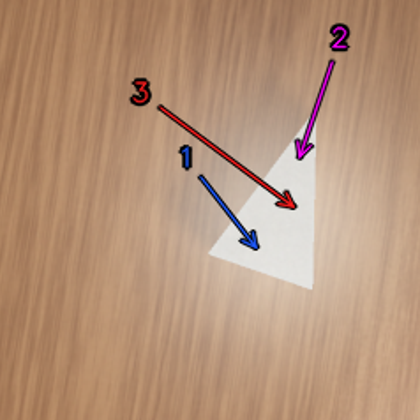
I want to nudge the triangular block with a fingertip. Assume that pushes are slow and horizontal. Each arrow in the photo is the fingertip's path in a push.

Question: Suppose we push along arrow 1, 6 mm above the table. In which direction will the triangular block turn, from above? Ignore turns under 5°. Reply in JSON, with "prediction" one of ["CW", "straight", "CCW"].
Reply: {"prediction": "CCW"}
